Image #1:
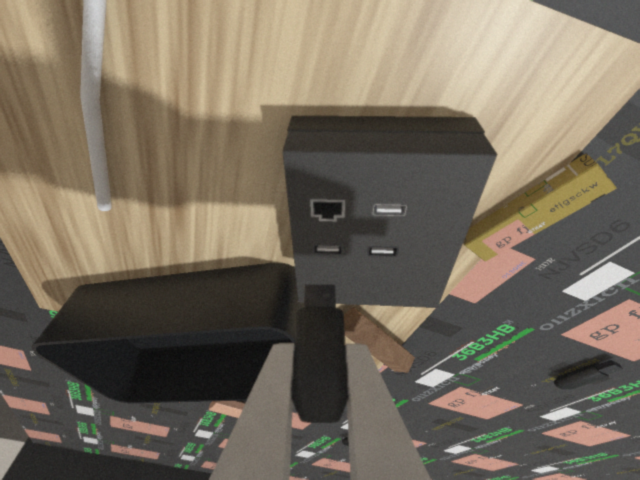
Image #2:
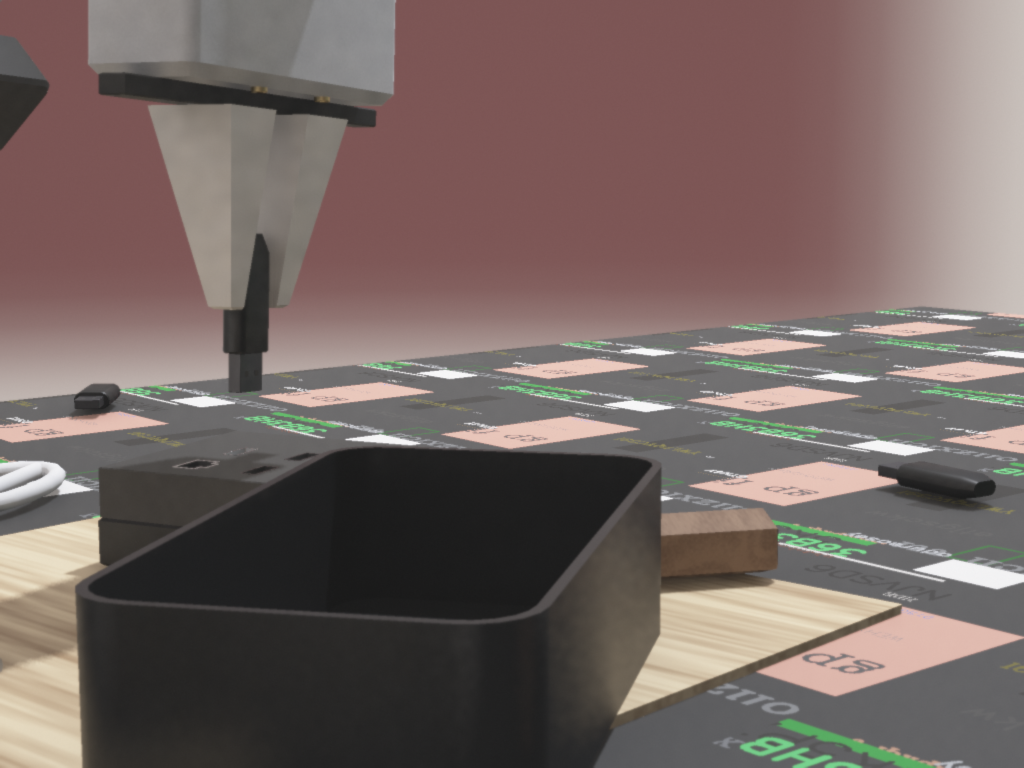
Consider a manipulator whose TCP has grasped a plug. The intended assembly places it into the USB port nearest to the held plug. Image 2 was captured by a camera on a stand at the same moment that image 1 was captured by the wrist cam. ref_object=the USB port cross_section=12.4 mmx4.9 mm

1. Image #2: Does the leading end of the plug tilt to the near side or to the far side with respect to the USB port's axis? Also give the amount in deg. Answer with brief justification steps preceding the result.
If it were straight, the plug would be seen about 82° from end-on
It's seen about 85° from end-on
Its back end leans 85 - 82 = 3° to the far side, so its leading end points to the near side
So: 3° to the near side

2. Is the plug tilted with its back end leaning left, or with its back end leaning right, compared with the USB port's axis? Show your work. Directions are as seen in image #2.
Leading end at [245, 391]
30 mm back along its center line: [246, 293]
If it were straight, that would be at [242, 294]
The difference has a component of 3.7 px right
At about 3.3 px/mm, that's 3.7 / 3.3 = 1.1 mm
Its back end leans asin(1.1 / 30) = 2° that way, so its leading end points left
So: Right

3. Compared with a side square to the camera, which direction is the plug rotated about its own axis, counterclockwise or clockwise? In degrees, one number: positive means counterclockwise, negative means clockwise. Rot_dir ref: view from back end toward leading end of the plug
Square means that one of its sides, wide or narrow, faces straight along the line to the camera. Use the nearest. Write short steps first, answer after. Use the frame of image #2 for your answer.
Across its leading end, its midline runs from [239, 390] to [251, 391]
Square to the camera, that would run from [237, 391] to [252, 391]
So it's rolled about 35° clockwise
So: -35
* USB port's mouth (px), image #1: [327, 249]
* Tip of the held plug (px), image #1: [320, 287]
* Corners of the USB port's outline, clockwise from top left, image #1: [314, 245], [341, 246], [341, 253], [314, 252]
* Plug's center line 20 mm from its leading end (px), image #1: [320, 332]
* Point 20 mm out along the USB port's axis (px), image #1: [325, 283]
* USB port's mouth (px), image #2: [259, 470]
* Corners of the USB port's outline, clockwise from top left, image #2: [241, 473], [264, 466], [277, 467], [255, 474]
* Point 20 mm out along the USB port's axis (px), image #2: [258, 406]
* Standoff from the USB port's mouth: 24.8 mm
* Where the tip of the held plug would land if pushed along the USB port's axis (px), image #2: [247, 470]
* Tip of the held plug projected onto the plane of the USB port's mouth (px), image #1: [323, 244]
